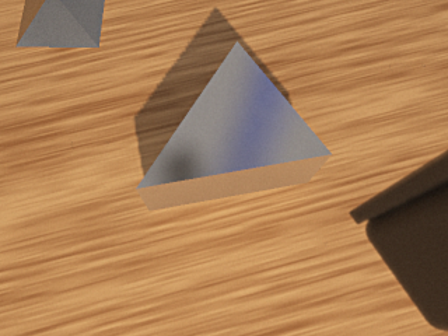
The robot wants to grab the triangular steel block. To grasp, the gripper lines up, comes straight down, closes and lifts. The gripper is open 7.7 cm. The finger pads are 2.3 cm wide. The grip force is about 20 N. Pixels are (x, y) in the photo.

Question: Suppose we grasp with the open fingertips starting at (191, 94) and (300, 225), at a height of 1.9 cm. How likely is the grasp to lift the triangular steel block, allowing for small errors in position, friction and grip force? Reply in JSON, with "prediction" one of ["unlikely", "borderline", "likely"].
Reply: {"prediction": "borderline"}
